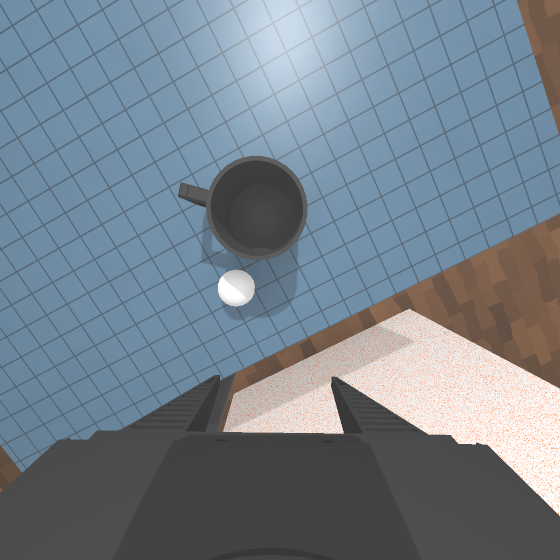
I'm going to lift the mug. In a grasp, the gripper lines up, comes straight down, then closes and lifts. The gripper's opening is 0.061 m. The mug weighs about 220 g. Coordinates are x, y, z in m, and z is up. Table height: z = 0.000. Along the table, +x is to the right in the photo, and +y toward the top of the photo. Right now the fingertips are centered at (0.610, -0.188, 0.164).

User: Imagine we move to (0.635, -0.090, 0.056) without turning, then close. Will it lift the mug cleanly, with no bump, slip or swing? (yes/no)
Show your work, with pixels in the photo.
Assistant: Open fingertips: (270, 215) and (337, 216)
Their height above the table: 0.056 m
Way in: clear.
The fingers overlap it by 0.032 m from their tips.
Width at the pads: 0.003 m
Once gripped, the pads press on it head-on.
Weight: about 220 g
Center of mass: (255, 213), 0.044 m horizontally from the middle of where it's gripped
The pads can hold that.
Answer: yes
